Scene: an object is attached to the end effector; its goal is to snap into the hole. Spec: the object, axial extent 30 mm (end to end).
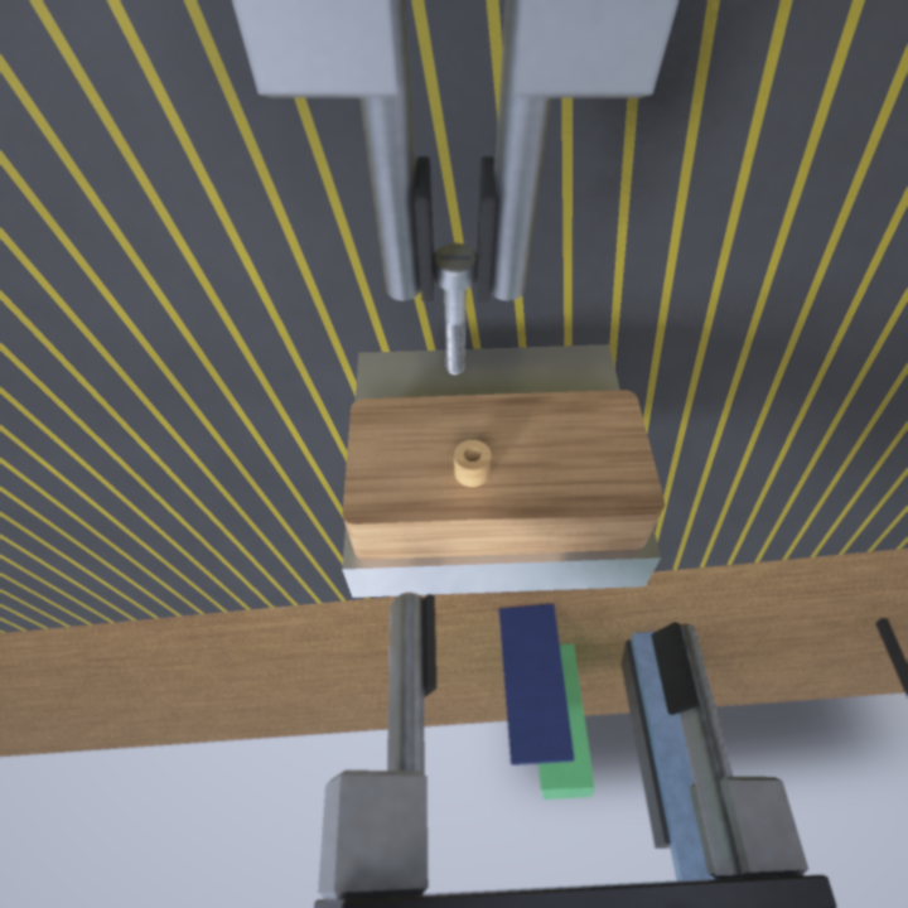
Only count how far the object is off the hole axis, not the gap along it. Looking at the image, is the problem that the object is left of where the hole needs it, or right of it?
It's left of it.
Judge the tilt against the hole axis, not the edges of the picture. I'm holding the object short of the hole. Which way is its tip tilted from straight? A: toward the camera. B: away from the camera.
B
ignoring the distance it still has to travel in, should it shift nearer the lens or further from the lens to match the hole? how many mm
further from the lens, 7.7 mm
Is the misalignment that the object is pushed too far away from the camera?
No
